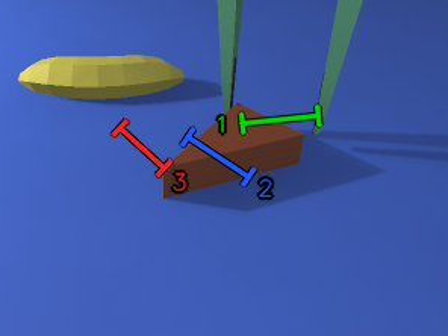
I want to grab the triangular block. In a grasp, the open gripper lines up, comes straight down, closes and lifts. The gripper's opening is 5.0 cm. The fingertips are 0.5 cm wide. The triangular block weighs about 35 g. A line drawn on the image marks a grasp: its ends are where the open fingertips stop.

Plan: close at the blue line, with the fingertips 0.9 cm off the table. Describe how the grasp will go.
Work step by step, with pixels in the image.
Open fingertips: [187, 137] and [248, 176]
Way in: clear.
The fingers overlap it by 1.1 cm from their tips.
Width at the pads: 2.5 cm
Once gripped, the pads press on it about 15° from head-on.
Weight: about 35 g
Center of mass: [236, 147], 1.4 cm horizontally from the middle of where it's gripped
The pads can hold that.
Answer: It's held firmly, and lifts cleanly.
